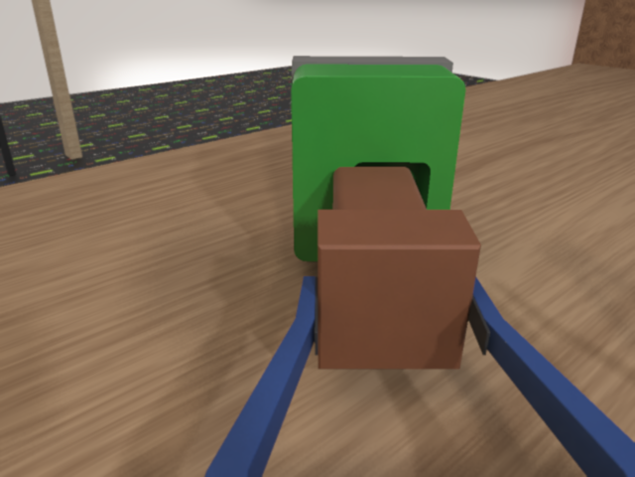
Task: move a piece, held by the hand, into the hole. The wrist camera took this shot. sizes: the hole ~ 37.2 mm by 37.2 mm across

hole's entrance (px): (389, 198)
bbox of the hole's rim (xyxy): [350, 161, 431, 233]
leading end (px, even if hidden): (370, 201)
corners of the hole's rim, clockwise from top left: (352, 161), (431, 162), (424, 233), (350, 232)
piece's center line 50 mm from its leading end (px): (381, 254)

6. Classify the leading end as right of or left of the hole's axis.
left

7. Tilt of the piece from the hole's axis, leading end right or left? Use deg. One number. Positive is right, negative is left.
1
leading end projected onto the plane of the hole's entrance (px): (369, 197)
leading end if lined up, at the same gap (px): (390, 202)
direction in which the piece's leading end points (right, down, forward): [0.00, -0.48, 0.88]
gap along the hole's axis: 0.0043 m
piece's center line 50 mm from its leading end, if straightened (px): (382, 251)

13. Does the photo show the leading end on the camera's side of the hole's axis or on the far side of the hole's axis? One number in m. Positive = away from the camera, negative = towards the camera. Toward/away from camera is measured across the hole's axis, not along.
-0.0032

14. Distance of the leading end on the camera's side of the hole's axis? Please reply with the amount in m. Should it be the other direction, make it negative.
0.0032

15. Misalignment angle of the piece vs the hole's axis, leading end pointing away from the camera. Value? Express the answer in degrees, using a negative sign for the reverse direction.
-1

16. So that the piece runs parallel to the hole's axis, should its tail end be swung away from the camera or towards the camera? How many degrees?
towards, 1 degree
